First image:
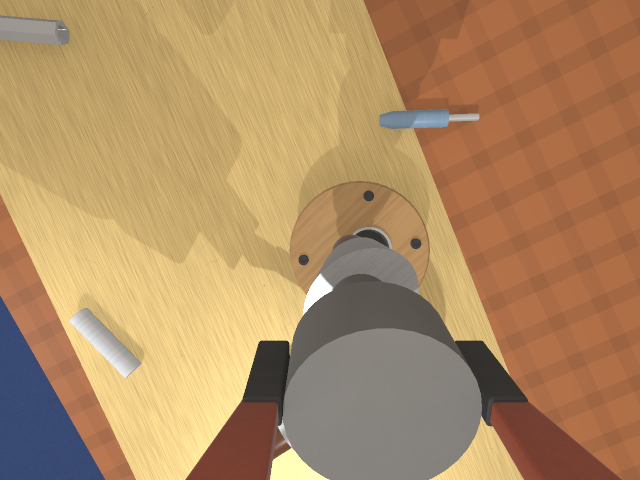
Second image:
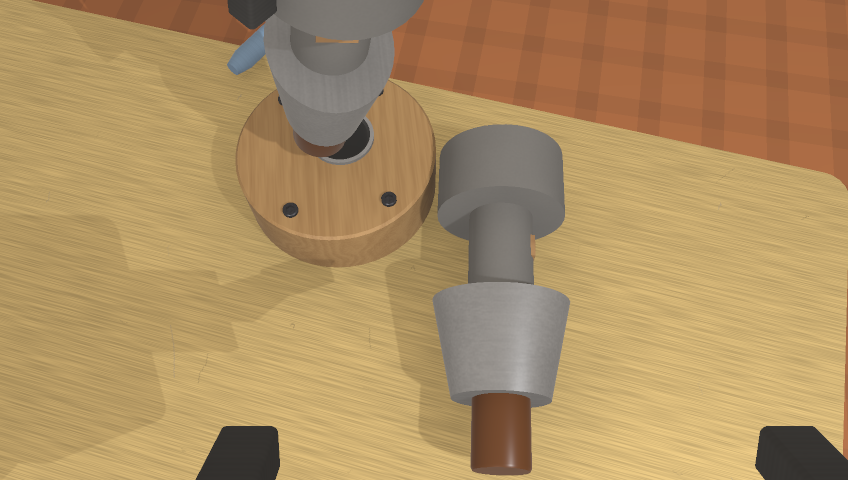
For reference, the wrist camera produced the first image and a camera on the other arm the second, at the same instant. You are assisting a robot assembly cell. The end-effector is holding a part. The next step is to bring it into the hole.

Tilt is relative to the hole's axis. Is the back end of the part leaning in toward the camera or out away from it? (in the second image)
toward

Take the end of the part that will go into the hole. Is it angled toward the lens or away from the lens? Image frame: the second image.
Away from the lens

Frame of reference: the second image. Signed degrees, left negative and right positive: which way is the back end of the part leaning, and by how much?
+10°

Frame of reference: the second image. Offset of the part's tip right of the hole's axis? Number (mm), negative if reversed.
-7.9

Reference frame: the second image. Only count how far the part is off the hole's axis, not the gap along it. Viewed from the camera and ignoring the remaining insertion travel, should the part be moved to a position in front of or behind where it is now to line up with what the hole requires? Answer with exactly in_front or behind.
behind
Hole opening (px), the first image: (368, 249)
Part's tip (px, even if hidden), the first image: (350, 251)
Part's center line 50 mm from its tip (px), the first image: (358, 293)
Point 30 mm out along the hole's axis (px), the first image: (372, 258)
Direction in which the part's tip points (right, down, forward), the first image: [0.01, -0.31, 0.95]
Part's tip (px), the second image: (319, 134)
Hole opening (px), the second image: (341, 134)
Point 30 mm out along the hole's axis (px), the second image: (331, 86)
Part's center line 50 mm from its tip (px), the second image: (328, 55)
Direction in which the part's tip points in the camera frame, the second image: [-0.19, 0.35, 0.92]
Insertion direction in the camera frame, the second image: [0.01, 0.43, 0.90]
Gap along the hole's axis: 11.6 mm
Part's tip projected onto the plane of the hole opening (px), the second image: (323, 151)
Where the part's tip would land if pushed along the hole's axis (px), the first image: (350, 249)
